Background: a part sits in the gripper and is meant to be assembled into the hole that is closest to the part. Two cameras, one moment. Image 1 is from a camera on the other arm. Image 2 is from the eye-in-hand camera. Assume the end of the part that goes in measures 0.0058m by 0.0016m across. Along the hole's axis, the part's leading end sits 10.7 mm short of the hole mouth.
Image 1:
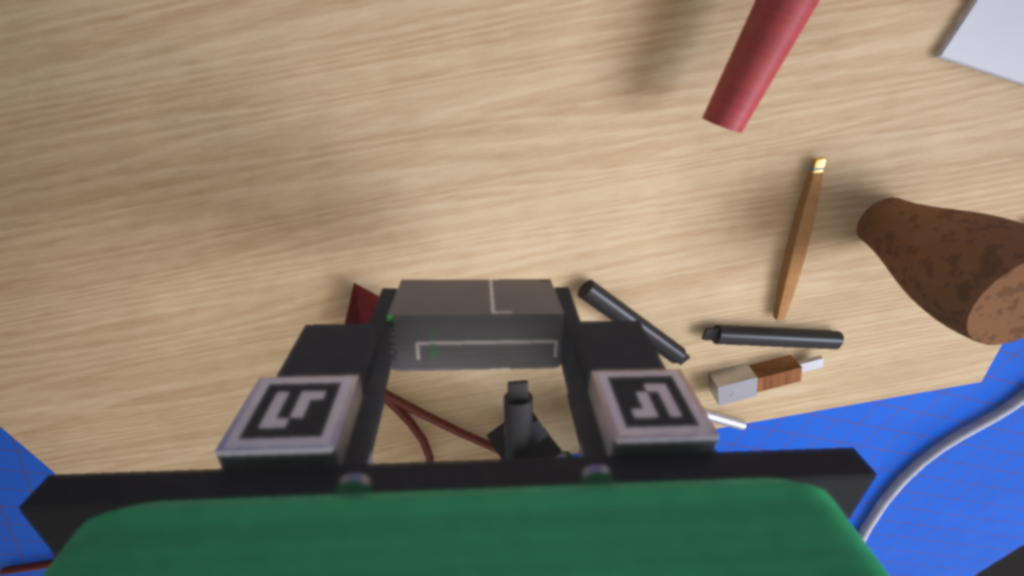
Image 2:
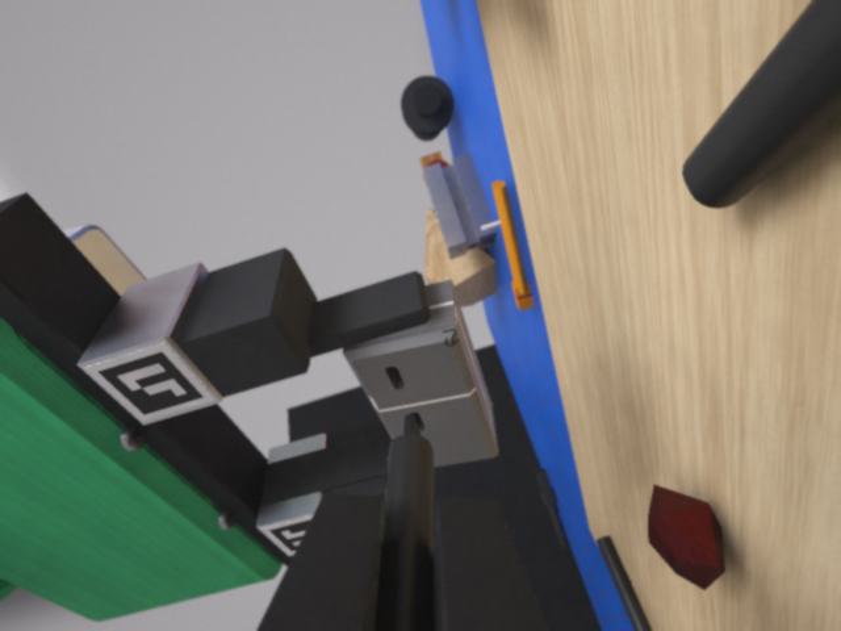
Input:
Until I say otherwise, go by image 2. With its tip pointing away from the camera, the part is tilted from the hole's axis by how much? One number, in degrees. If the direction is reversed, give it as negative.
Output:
2
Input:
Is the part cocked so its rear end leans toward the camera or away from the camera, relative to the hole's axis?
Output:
Toward
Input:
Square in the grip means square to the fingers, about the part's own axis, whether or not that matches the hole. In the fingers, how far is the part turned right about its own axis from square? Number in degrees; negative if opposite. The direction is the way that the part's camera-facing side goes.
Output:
-16
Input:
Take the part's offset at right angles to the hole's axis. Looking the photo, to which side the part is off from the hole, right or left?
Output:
Right
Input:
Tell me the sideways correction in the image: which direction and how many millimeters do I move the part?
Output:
Left, 4 mm
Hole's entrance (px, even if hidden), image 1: (524, 355)
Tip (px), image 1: (518, 382)
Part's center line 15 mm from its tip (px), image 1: (518, 424)
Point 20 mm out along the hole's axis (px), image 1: (521, 416)
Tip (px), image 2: (412, 424)
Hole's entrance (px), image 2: (395, 378)
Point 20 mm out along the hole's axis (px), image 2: (389, 472)
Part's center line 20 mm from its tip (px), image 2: (408, 538)
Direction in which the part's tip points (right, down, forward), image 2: [0.02, -0.62, 0.78]
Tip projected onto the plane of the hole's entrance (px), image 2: (413, 378)
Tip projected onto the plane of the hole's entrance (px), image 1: (519, 348)
